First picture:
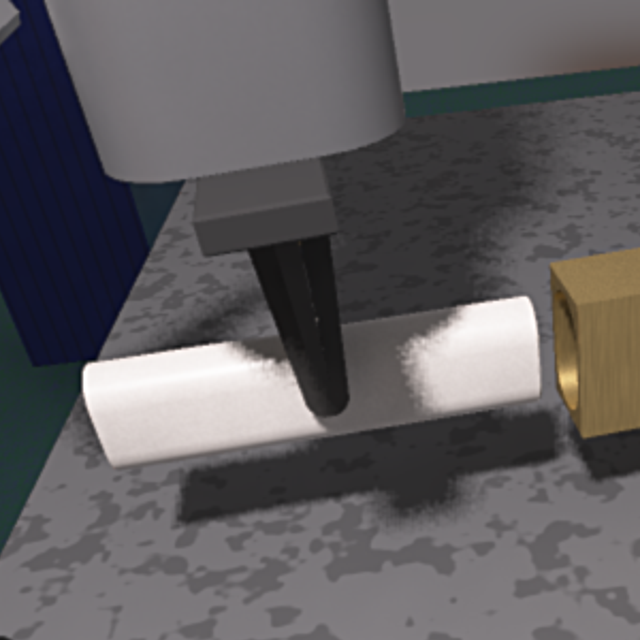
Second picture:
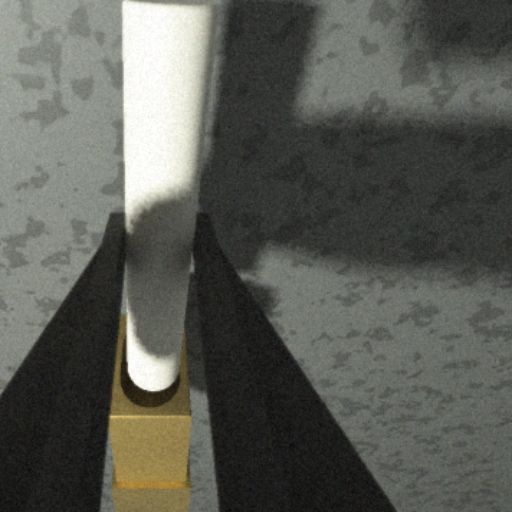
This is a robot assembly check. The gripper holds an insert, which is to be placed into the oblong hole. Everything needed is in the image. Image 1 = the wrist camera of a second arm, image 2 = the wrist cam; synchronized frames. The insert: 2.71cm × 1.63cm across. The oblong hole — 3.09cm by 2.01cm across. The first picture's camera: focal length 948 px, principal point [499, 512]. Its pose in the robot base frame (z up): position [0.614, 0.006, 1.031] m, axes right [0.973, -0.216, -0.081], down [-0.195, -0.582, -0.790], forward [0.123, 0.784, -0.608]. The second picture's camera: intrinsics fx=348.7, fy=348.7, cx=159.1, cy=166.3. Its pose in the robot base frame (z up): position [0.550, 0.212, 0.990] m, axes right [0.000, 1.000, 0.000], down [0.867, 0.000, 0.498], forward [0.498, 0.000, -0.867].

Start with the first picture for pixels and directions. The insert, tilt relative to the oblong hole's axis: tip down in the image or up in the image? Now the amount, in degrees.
Down, 1°
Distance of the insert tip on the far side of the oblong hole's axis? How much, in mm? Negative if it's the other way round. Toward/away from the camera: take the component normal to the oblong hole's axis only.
0.4
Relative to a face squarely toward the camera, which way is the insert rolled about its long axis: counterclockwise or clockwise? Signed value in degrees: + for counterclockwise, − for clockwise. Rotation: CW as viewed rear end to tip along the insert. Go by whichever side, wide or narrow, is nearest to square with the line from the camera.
-28
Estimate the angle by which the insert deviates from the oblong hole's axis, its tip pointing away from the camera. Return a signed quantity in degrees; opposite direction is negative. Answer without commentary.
-2
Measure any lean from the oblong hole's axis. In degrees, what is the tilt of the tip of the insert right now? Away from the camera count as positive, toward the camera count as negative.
-2°
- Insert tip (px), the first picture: [533, 349]
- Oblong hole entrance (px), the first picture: [565, 351]
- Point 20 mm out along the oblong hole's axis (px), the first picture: [487, 365]
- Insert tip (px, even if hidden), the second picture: [153, 348]
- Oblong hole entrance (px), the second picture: [150, 358]
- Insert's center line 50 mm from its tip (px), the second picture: [159, 230]
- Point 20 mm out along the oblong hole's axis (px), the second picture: [149, 320]
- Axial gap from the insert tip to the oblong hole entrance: 7.9 mm
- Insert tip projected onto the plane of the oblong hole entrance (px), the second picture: [154, 362]
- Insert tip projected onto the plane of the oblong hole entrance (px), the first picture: [564, 344]
